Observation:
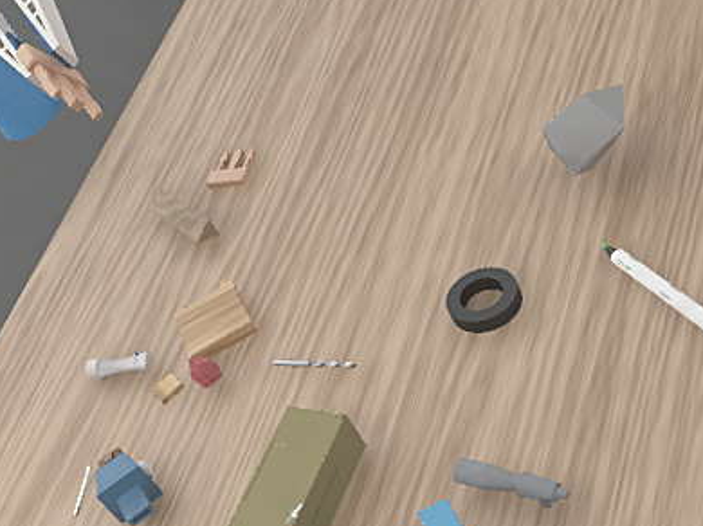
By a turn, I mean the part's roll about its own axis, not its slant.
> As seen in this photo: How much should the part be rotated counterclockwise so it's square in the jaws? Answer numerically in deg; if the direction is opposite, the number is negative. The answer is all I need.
-10
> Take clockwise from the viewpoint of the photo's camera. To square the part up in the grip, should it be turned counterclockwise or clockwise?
clockwise
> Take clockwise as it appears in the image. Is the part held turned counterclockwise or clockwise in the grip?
counterclockwise
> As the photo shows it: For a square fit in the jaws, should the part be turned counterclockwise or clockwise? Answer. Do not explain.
clockwise
